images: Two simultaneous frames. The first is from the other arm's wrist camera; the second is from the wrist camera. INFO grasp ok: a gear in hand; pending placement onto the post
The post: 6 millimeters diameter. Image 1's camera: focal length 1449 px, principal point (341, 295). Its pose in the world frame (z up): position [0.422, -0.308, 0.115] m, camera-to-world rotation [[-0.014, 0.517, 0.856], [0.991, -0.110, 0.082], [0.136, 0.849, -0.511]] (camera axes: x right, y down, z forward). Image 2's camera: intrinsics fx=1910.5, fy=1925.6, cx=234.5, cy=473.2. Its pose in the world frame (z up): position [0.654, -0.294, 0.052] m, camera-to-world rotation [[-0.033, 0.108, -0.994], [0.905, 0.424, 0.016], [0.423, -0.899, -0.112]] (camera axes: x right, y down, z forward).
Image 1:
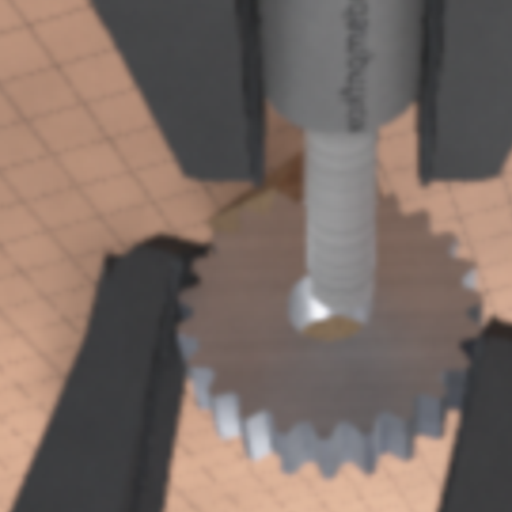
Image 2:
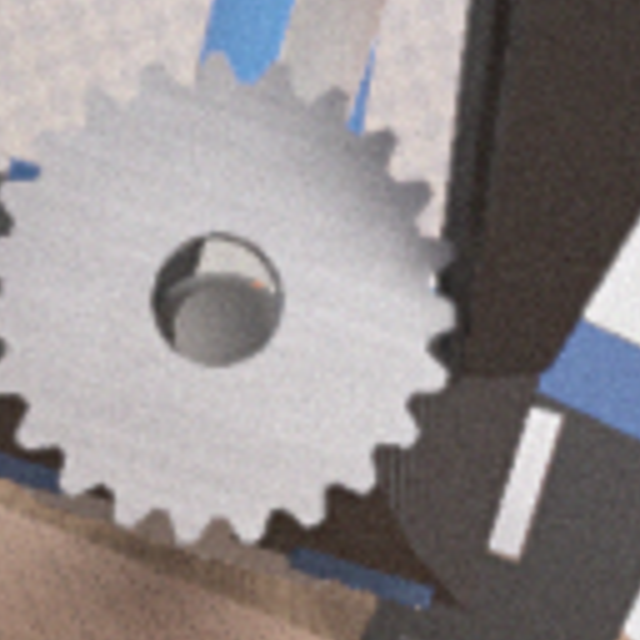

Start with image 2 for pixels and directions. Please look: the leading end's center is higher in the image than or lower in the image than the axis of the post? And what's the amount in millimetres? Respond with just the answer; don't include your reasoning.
2 mm higher

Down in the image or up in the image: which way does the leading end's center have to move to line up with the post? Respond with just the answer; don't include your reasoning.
Down

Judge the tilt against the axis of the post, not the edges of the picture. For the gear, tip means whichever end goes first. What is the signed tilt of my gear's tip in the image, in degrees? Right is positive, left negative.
-1.9°

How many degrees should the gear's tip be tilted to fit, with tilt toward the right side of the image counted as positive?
1.9°

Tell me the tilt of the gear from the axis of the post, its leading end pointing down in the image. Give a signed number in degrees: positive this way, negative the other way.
-2.6

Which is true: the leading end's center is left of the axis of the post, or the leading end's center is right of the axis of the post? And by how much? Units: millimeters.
1 mm left
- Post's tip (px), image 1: (341, 285)
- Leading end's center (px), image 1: (330, 304)
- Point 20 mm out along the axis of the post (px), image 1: (341, 403)
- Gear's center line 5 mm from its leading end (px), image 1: (332, 334)
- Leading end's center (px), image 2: (213, 303)
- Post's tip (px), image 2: (221, 333)
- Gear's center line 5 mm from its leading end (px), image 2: (216, 301)
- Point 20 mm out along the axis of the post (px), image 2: (222, 311)
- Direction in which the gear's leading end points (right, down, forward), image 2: [-0.04, -0.06, 1.00]
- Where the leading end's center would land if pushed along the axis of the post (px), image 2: (213, 304)
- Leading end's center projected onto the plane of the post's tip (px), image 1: (330, 298)

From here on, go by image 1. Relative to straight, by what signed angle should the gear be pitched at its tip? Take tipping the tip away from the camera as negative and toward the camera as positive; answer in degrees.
-1.9°

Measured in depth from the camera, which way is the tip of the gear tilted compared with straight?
Toward the camera
